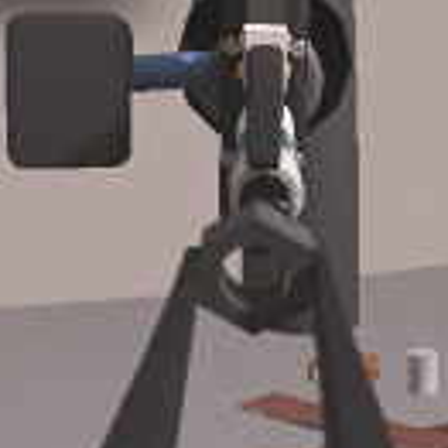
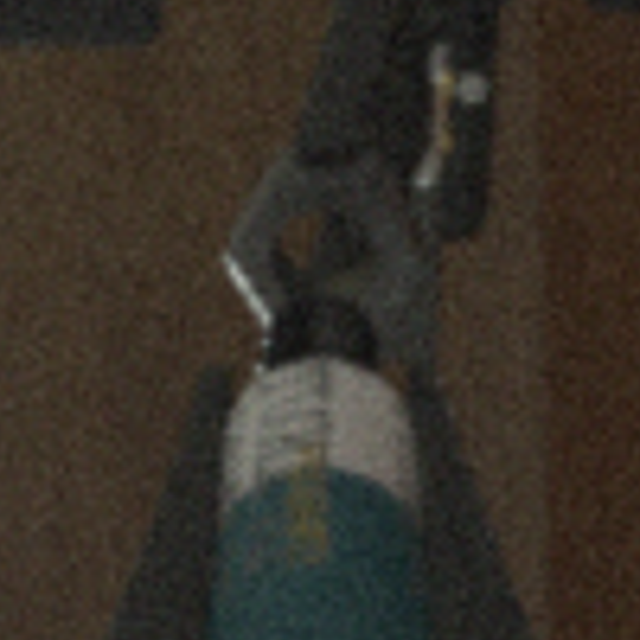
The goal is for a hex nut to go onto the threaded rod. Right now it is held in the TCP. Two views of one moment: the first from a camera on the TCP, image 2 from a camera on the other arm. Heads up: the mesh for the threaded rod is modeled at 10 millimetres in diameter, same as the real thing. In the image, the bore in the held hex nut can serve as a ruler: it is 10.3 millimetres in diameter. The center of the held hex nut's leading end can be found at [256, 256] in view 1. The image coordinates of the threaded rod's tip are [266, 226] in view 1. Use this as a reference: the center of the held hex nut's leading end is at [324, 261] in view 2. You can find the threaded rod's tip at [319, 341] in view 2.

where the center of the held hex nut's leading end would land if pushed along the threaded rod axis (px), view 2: [325, 326]
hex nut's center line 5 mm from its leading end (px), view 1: [255, 269]

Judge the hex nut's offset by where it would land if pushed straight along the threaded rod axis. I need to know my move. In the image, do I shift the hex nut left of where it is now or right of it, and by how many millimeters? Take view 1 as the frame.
Right of it, 1.5 mm

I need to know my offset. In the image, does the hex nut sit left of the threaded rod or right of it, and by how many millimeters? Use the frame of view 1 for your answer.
Left of it, 1.5 mm
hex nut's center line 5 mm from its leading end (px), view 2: [326, 240]
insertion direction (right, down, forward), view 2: [0.00, 0.27, -0.96]
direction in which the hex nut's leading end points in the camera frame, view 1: [0.03, -0.21, 0.98]
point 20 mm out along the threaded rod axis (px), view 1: [266, 266]
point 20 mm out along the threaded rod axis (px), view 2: [319, 253]

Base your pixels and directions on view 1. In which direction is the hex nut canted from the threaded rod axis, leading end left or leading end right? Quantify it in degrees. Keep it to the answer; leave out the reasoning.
0°
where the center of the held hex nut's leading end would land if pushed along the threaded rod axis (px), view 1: [257, 228]

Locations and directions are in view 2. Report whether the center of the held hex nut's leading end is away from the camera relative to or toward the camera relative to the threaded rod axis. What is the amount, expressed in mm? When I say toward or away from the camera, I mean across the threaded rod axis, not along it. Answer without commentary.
toward, 1.4 mm
